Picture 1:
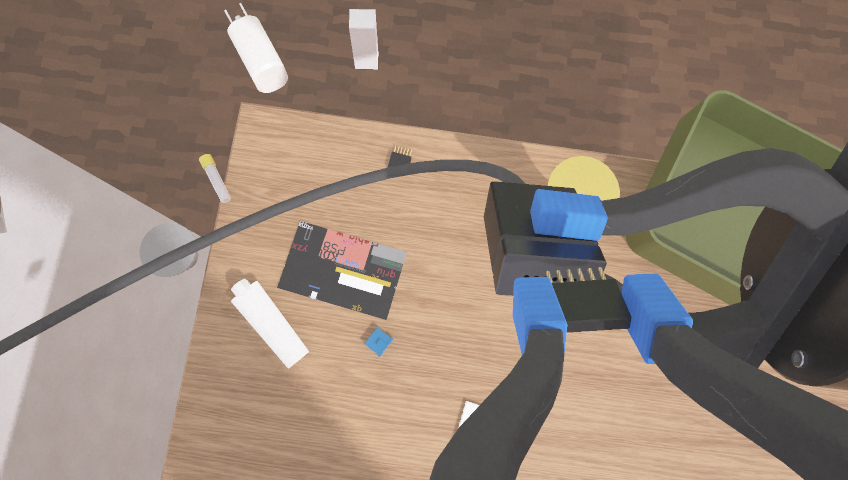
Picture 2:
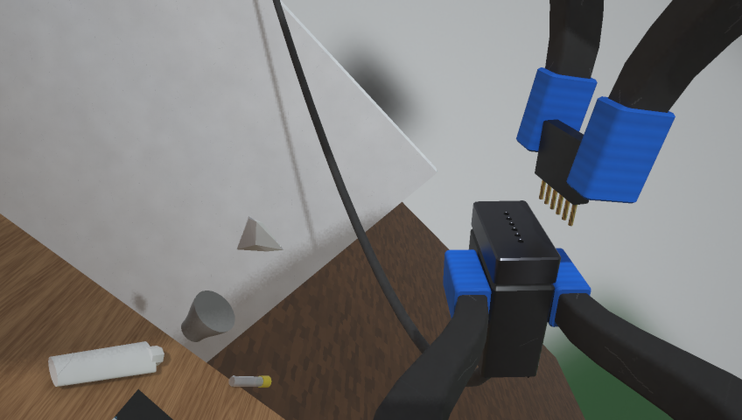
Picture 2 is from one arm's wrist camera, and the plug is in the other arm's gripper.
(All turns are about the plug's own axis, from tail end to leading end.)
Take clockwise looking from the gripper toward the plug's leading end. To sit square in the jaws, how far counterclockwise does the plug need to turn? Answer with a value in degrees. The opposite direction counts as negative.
-3
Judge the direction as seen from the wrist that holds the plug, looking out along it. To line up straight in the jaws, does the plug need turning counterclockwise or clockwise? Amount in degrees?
clockwise, 3 degrees
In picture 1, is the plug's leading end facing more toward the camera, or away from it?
away
